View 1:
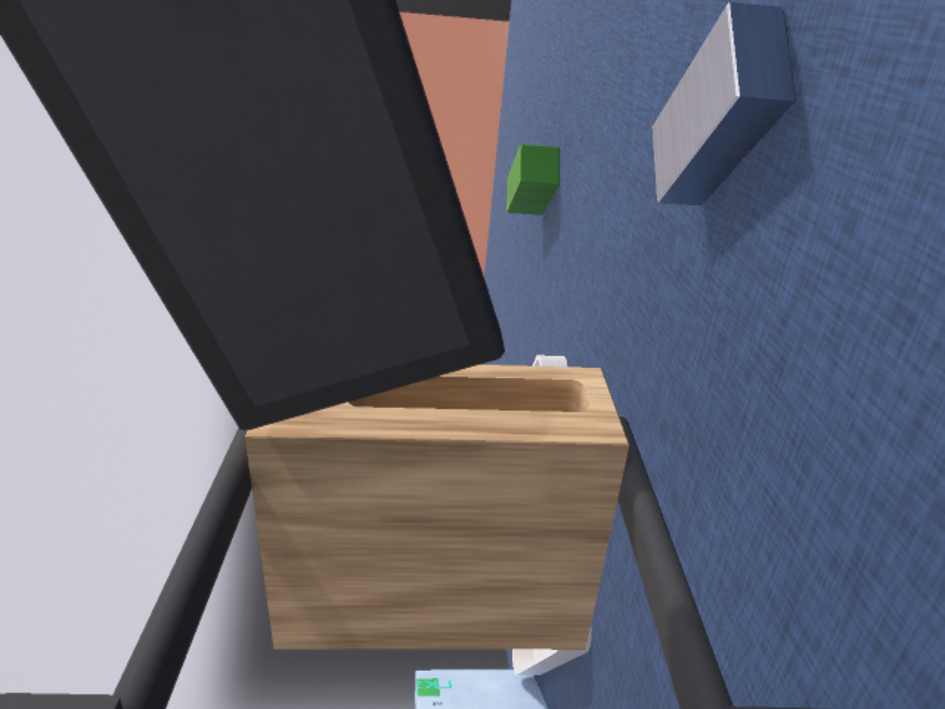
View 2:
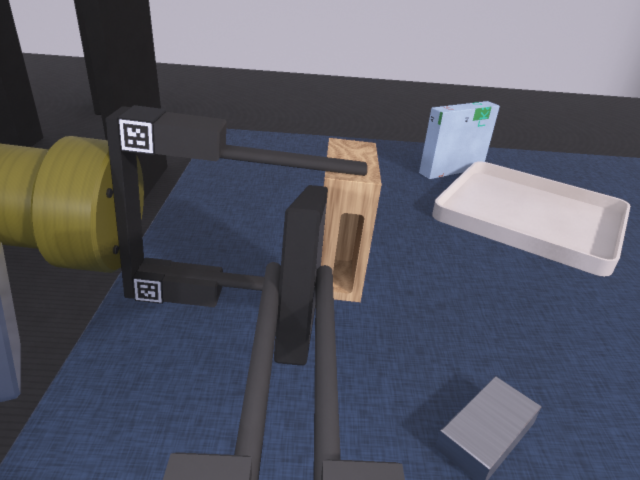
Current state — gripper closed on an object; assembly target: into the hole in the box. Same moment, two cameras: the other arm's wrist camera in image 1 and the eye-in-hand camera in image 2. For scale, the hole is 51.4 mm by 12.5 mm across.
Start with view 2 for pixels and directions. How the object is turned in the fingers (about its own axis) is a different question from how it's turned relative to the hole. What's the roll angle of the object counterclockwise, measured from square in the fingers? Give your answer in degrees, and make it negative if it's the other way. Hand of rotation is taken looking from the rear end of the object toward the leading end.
-1.2
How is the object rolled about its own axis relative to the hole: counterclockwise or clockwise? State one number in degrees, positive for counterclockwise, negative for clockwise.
1.5
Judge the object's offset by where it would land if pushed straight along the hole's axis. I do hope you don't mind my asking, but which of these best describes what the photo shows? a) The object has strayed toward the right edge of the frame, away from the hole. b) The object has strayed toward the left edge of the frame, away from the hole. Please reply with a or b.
b
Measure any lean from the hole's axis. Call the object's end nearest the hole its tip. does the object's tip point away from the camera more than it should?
yes
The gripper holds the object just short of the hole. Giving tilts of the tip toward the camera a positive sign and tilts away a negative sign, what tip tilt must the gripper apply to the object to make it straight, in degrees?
+19.8°
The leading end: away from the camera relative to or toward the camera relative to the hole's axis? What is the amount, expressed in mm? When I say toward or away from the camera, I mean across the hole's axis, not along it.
20 mm toward
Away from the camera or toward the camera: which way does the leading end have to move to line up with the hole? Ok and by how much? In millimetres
20 mm away
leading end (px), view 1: [372, 381]
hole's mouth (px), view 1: [469, 392]
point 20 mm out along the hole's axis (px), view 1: [474, 310]
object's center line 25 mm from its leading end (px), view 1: [317, 260]
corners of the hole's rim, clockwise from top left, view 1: [352, 373], [582, 380], [592, 412], [346, 406]
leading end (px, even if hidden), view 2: [313, 234]
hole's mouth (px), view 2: [346, 255]
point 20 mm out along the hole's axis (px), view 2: [346, 276]
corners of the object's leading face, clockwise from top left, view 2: [308, 186], [326, 188], [317, 281], [300, 279]
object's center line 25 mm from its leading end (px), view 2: [310, 244]
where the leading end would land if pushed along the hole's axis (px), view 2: [315, 220]
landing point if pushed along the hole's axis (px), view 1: [373, 446]
